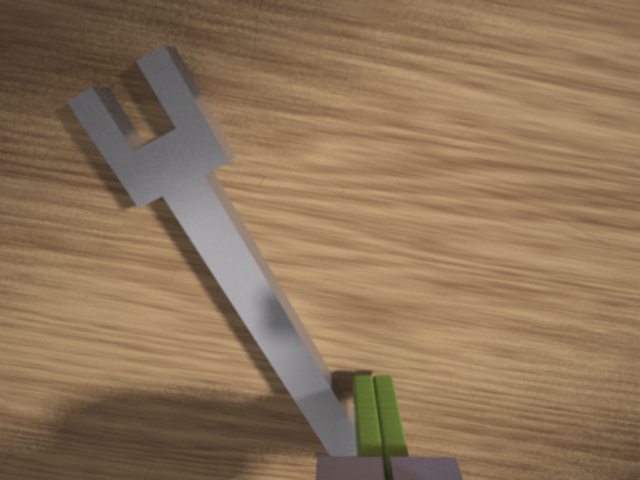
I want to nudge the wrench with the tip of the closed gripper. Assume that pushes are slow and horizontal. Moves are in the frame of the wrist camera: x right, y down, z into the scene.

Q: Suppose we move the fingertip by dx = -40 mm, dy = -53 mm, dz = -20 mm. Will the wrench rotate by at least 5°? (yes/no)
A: no

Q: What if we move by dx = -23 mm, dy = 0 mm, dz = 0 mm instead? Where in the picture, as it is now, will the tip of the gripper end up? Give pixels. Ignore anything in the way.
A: [304, 384]
